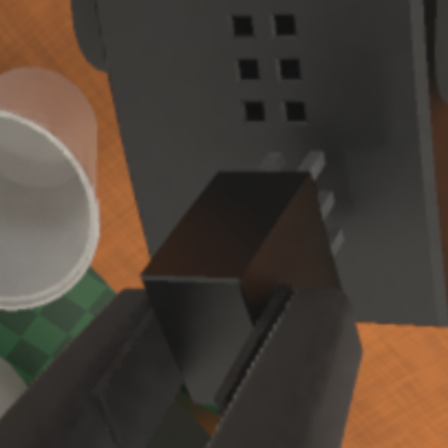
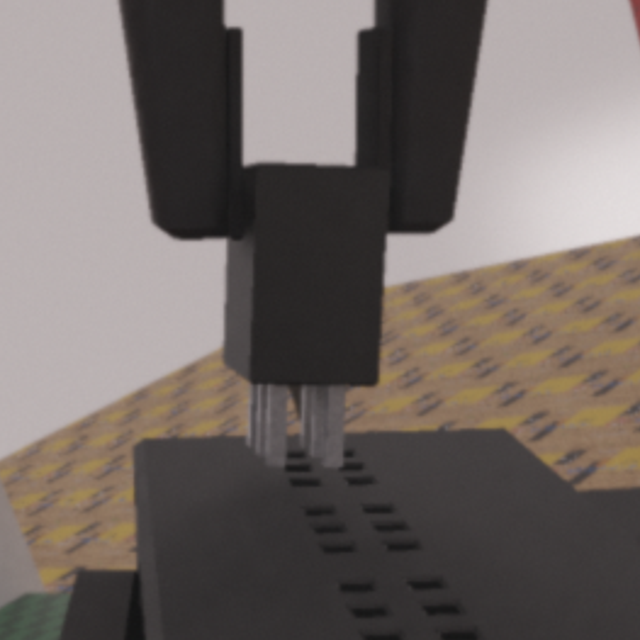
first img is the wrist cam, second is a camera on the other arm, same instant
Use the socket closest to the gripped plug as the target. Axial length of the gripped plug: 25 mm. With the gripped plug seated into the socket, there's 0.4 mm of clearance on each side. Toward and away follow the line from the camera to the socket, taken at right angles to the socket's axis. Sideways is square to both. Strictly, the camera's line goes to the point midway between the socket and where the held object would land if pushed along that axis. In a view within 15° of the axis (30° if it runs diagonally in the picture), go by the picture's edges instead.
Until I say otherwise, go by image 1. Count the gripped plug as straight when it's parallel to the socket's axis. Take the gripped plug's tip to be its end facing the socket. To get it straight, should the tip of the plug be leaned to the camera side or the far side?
Lean it 6° to the far side.

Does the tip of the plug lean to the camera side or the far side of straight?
It leans to the camera side, by 6°.

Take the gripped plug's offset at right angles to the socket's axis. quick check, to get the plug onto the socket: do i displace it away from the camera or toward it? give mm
away from the camera, 6.2 mm

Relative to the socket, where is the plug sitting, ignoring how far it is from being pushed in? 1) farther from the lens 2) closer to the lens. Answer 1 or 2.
2

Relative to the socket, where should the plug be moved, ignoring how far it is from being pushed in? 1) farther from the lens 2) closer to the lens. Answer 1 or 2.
1

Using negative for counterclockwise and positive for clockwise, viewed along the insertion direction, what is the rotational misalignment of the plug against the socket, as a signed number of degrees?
-3°

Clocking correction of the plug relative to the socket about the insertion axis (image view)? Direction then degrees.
CW 3 deg

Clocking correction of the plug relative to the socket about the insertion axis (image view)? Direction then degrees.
CW 3 deg
